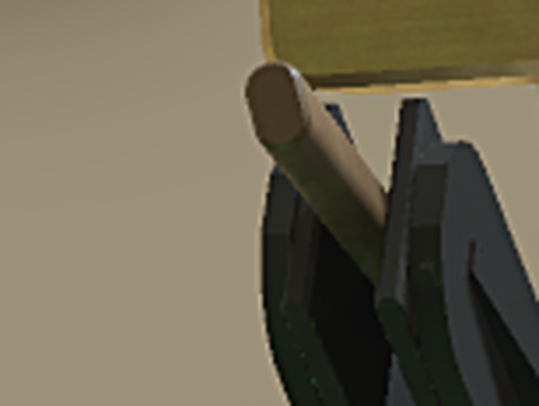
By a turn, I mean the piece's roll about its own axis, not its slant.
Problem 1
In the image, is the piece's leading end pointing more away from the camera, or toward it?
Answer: toward
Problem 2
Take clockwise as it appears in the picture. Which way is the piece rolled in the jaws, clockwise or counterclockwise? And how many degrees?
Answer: 17 deg counterclockwise
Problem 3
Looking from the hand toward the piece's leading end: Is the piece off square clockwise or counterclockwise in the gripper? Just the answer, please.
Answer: clockwise
